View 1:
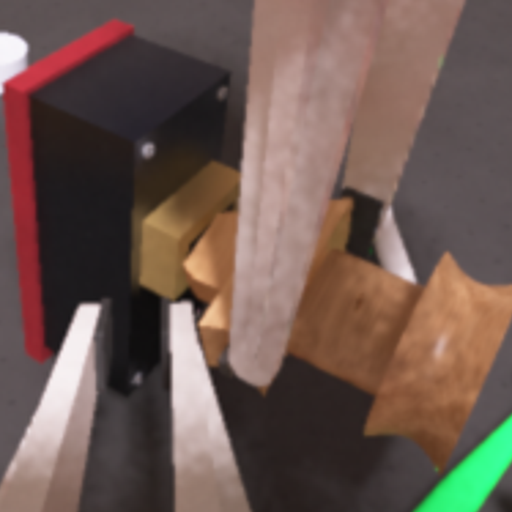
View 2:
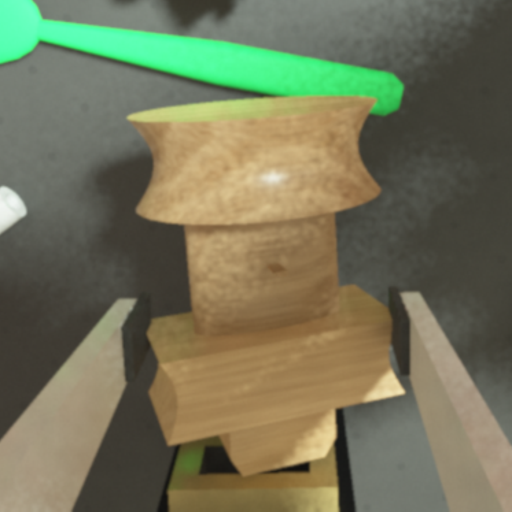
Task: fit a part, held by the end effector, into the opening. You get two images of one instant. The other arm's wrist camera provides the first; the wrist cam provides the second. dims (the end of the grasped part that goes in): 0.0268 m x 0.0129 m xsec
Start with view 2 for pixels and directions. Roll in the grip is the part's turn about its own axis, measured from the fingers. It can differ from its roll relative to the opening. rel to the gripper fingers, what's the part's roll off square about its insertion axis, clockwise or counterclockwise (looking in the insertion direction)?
counterclockwise
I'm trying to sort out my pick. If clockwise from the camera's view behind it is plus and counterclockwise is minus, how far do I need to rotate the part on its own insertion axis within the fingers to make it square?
19°
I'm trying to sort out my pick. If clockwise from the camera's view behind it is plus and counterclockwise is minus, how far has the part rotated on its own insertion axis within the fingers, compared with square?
-19°
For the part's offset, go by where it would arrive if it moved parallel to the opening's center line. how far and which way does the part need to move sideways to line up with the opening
5.8 mm left
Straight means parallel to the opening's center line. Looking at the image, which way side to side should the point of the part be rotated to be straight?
Left
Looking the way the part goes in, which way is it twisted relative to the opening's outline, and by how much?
Counterclockwise, 19°
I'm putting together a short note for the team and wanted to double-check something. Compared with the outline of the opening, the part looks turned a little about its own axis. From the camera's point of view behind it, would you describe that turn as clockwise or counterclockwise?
Counterclockwise
